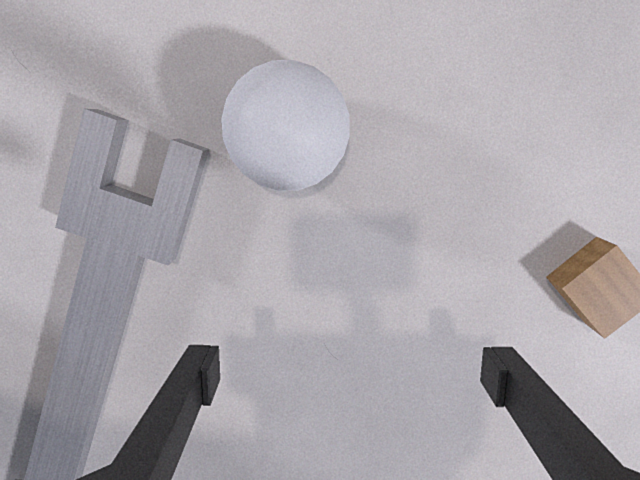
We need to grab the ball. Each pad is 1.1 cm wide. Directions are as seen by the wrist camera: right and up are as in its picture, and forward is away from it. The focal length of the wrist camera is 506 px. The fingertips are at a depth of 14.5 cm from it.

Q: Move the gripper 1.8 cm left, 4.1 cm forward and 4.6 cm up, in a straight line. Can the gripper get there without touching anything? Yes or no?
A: Yes

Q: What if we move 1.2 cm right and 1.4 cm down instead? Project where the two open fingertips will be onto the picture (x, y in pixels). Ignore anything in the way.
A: (260, 412) and (521, 413)

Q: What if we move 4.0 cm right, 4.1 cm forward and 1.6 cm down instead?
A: (350, 379) and (553, 381)
